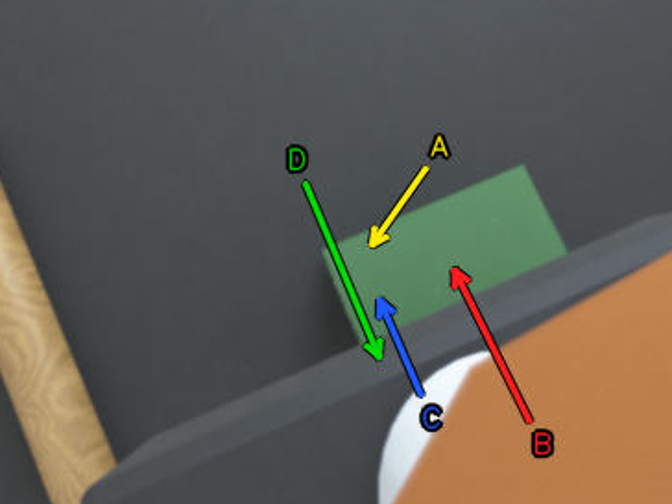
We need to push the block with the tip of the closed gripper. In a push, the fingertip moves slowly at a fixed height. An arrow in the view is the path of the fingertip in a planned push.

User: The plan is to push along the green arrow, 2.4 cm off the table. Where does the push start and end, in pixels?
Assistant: From [305, 183] to [379, 356]

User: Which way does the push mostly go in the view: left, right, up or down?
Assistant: down

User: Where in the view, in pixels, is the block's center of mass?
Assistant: [438, 263]

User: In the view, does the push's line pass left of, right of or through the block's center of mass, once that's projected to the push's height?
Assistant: Left of it

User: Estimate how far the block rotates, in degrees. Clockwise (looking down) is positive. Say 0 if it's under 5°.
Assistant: -55
